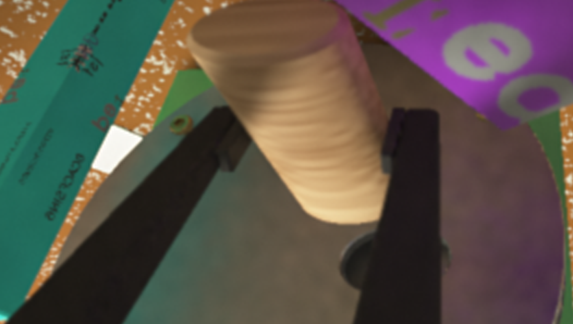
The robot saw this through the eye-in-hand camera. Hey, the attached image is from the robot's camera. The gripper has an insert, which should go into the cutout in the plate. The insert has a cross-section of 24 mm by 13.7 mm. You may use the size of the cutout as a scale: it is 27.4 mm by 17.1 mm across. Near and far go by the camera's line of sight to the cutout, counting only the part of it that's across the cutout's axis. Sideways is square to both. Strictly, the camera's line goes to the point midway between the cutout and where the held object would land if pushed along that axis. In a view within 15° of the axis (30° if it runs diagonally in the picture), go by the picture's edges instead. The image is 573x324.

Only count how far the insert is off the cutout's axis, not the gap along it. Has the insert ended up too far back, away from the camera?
Yes

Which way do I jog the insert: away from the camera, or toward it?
toward

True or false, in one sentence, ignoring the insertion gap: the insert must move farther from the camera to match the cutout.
False, it must not move farther from the camera.
